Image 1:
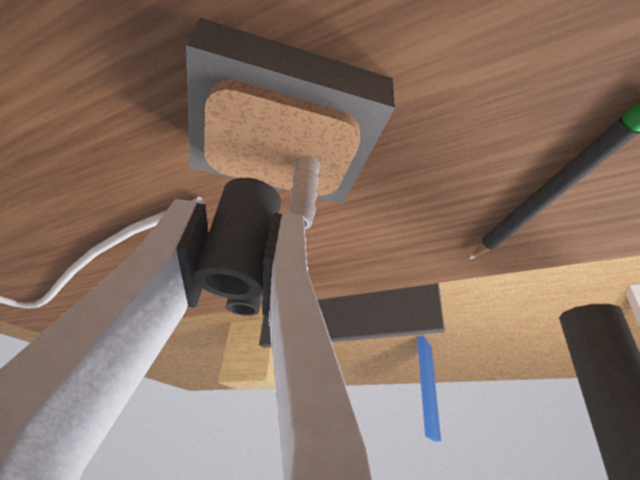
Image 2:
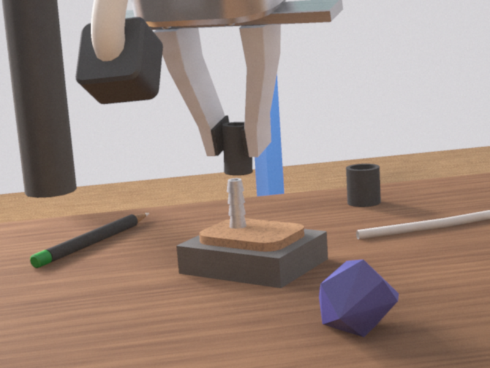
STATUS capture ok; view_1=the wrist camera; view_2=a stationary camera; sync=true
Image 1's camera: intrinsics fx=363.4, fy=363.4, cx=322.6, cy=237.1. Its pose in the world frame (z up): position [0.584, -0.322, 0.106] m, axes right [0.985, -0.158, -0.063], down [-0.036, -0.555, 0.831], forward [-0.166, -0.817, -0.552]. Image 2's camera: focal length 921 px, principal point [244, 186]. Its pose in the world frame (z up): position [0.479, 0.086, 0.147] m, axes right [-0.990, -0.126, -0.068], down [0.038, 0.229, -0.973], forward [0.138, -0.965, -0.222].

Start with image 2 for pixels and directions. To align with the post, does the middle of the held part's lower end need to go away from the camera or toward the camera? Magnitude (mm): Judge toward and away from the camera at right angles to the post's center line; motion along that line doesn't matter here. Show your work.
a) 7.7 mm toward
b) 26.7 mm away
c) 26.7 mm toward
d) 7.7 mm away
Image 2: leading end at [238, 172], post at [234, 179]
Image 1: leading end at [252, 196], post at [299, 223]
Let g be the gap along the axis, d the offset away from image 2's camera, and s the offset to the right in image 2
s ≈ 2.3 mm
In image 2 it looks 3.7 mm out along the axis: 0.98 g + 0.21 d = 3.7
In image 1 it looks -13.3 mm across the axis (right is positive): 0.42 d - 0.91 s = -13.3
Solving: g = 9.5 mm, d = -26.7 mm
So: b
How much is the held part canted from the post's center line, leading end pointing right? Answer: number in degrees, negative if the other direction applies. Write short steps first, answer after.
Leading end at [238, 172]
20 mm back along its center line: [237, 135]
If it were straight, that would be at [235, 135]
The difference has a component of 1.6 px right
At about 1.88 px/mm, that's 1.6 / 1.88 = 0.9 mm
Its rear end leans asin(0.9 / 20) = 3° that way, so its leading end points left
So: -3
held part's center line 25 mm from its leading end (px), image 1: [229, 280]
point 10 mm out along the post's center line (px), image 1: [296, 248]
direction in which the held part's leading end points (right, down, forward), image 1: [0.11, -0.83, 0.55]
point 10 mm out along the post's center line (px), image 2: [233, 162]
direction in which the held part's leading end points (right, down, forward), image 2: [0.03, 0.97, 0.24]
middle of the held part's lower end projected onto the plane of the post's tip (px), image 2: [239, 190]
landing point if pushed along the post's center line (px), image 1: [258, 170]
